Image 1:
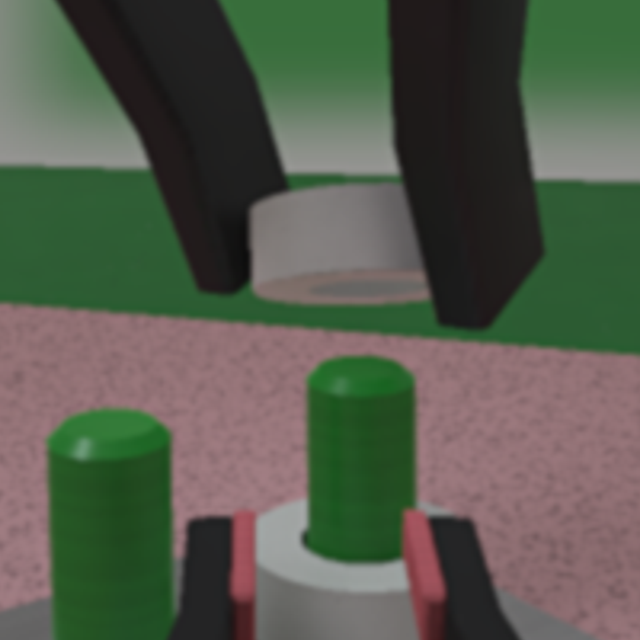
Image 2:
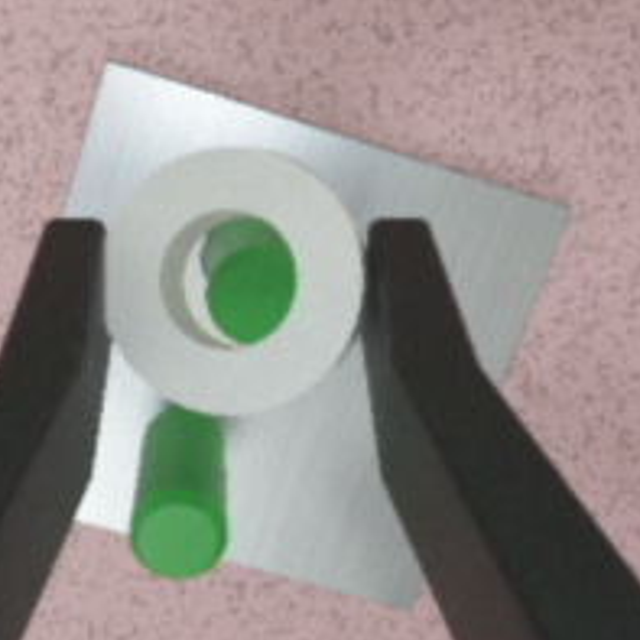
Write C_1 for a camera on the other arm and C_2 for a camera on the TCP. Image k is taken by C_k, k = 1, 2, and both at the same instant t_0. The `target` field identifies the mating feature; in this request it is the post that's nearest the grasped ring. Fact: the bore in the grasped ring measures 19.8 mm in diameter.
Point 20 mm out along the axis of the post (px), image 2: (265, 338)
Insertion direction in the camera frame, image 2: [-0.02, -0.23, 0.97]
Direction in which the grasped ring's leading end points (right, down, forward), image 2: [0.21, 0.06, 0.98]
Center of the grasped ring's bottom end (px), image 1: (368, 288)
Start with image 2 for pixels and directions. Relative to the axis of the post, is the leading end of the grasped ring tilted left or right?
Right
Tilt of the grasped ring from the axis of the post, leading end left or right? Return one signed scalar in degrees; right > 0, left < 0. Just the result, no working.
11
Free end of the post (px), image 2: (259, 299)
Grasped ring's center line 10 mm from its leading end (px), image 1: (365, 227)
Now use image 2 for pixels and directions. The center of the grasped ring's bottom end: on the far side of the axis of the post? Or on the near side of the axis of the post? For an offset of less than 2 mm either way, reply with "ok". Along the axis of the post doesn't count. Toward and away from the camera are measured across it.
Near side
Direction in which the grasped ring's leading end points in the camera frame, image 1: [0.03, 0.96, -0.26]
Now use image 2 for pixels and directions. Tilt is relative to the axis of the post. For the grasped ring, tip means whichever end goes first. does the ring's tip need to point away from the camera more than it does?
no
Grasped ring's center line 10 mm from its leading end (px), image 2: (232, 279)
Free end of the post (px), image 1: (360, 366)
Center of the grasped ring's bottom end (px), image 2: (246, 281)
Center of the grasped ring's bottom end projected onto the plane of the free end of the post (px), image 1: (369, 355)
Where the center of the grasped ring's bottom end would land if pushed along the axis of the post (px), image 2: (244, 263)
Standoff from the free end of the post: 11 mm
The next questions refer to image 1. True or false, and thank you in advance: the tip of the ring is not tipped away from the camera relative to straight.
True
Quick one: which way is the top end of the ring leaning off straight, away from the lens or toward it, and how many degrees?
Away from the lens, 22°
